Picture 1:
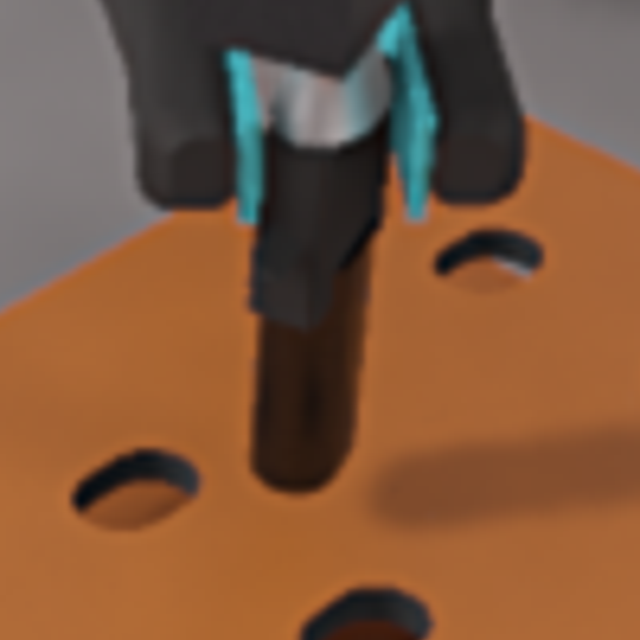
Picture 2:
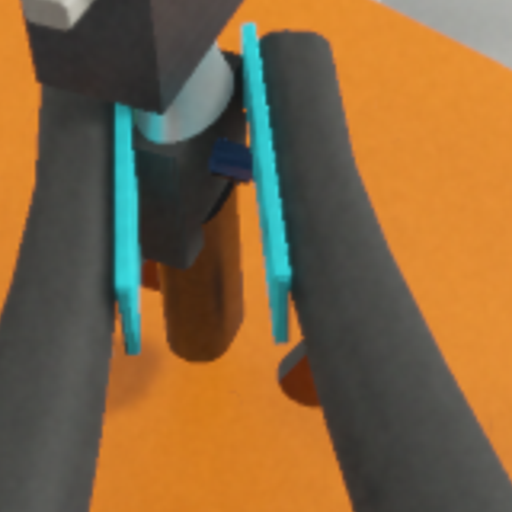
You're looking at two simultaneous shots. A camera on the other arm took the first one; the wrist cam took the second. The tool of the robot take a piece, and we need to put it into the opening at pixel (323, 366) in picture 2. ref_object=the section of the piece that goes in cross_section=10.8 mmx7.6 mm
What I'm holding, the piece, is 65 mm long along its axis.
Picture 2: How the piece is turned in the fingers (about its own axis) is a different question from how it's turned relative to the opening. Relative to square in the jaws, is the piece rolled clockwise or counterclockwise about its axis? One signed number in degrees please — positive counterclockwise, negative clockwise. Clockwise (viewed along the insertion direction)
-28
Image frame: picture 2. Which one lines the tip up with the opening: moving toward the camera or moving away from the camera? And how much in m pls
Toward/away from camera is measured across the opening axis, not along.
toward, 0.0016 m
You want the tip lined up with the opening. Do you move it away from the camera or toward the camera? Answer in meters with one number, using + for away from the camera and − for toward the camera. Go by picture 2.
-0.0016
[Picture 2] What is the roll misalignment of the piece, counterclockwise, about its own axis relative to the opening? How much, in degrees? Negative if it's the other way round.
19
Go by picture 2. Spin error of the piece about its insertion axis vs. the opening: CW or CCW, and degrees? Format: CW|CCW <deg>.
CCW 19
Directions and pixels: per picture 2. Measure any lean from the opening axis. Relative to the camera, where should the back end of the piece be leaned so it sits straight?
Toward the camera
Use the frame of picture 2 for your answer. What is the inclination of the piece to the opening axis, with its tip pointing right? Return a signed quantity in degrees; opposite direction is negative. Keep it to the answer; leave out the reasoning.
1
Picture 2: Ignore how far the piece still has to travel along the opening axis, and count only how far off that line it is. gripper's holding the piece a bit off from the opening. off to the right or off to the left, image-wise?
to the left
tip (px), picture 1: (301, 455)
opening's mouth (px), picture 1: (136, 489)
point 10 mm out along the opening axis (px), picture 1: (138, 393)
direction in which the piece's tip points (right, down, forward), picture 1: [-0.07, 0.80, 0.59]
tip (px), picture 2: (206, 327)
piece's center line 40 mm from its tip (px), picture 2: (181, 54)
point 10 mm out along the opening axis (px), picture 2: (325, 313)
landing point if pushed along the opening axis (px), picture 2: (208, 355)
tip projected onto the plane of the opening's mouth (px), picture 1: (298, 505)
